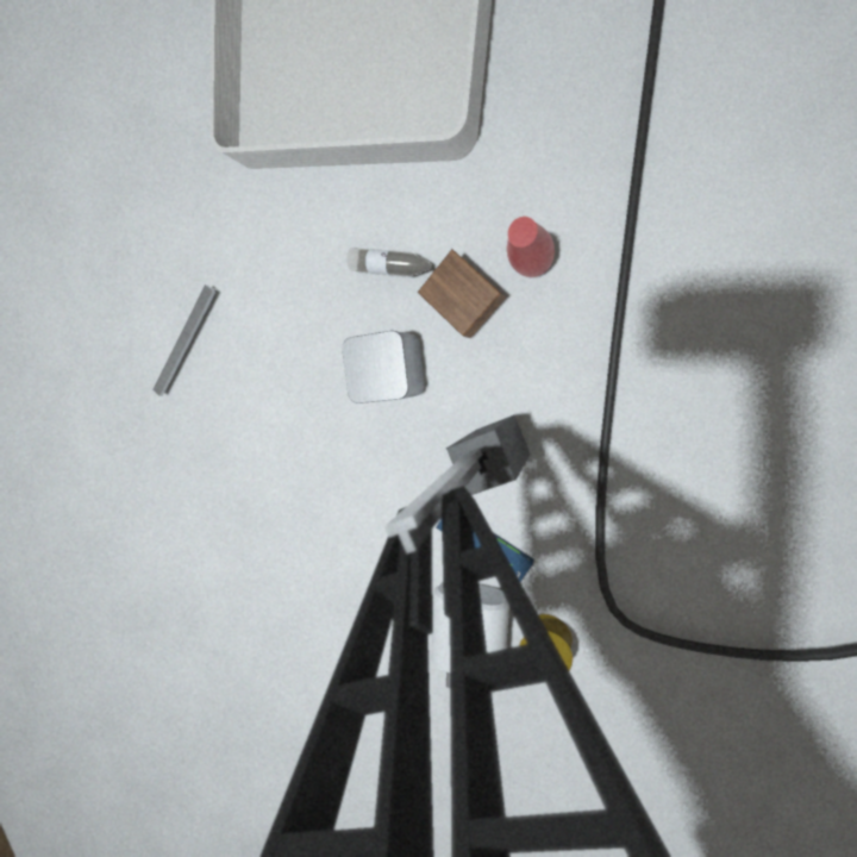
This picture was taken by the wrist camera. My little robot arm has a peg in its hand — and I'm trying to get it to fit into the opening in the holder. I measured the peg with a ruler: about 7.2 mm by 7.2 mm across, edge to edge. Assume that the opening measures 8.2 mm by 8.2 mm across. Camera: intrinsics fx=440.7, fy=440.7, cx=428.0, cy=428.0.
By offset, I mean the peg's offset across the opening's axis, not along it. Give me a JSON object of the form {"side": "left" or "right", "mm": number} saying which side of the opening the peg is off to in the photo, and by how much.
{"side": "left", "mm": 0.8}
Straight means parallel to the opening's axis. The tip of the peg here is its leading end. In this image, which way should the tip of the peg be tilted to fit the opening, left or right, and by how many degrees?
Right, 2 degrees
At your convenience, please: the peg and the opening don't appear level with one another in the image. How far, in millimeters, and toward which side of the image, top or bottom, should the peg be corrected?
Toward the bottom, 2.7 mm
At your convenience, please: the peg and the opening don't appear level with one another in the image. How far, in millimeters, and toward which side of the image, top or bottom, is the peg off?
Toward the top, 2.7 mm
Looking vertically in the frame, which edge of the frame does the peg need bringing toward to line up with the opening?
The bottom edge
